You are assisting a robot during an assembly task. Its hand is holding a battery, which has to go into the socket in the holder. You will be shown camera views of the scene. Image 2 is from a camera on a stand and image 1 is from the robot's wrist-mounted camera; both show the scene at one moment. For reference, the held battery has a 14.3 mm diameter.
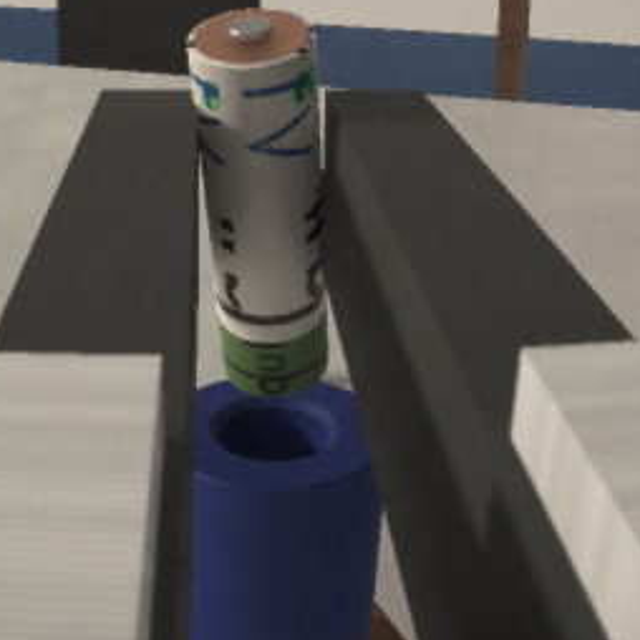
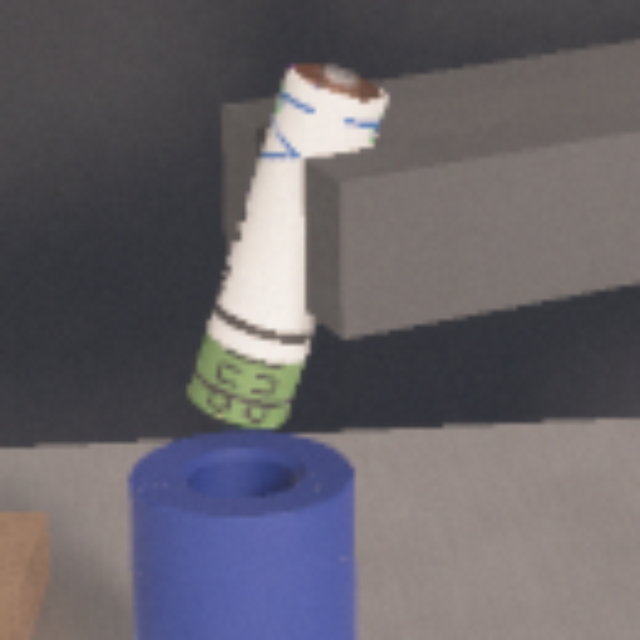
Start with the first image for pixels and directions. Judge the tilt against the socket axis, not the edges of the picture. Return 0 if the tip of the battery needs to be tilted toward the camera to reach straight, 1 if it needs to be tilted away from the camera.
0

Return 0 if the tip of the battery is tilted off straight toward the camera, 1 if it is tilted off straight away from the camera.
1

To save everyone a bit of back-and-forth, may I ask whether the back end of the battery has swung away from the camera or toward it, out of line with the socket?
Toward

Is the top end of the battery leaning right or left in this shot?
Left.

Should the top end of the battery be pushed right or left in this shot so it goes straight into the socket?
Right.

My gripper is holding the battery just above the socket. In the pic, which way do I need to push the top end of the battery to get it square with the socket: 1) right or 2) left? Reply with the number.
1
